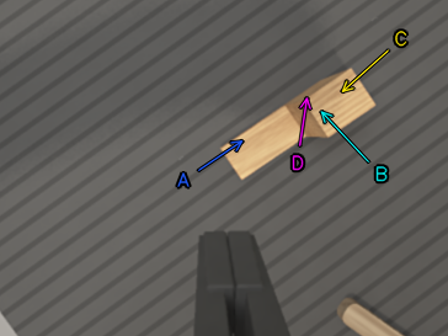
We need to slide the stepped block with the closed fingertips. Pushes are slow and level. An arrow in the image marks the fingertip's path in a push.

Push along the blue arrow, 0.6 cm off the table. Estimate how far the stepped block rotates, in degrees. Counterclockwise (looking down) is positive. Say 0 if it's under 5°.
0
